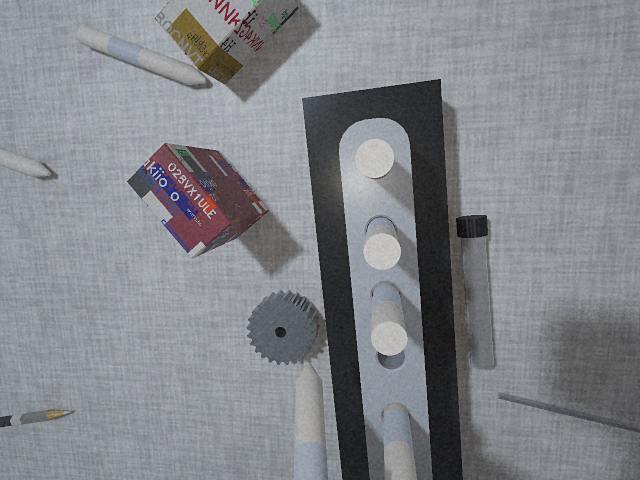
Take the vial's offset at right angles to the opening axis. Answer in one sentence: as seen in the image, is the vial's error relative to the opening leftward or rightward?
Its error is leftward.
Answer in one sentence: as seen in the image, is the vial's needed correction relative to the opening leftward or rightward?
Its needed correction is rightward.
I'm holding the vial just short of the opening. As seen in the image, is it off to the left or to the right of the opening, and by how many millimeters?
To the left, 31 mm
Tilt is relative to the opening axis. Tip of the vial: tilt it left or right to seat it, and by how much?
Right by 12°
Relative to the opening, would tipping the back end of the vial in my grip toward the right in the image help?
No
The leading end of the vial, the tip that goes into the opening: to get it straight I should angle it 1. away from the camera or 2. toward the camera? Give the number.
1
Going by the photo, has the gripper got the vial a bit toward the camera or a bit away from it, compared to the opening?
A bit away from the camera, 8 mm.
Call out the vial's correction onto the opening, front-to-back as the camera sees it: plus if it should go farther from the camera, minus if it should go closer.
-8 mm
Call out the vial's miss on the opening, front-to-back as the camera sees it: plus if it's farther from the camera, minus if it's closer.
+8 mm
